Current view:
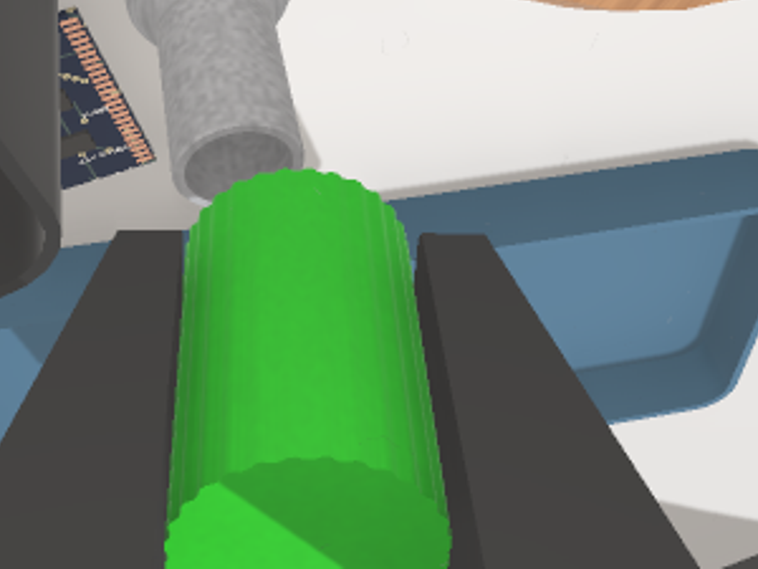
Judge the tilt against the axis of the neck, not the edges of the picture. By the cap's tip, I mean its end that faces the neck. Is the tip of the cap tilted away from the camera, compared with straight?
Yes
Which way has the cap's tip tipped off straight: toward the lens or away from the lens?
Away from the lens, by 12°.
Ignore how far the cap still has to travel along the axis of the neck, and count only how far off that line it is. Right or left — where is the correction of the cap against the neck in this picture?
Left
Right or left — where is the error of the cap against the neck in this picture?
Right
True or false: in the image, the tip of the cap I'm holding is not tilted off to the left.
True
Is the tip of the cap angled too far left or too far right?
Too far right
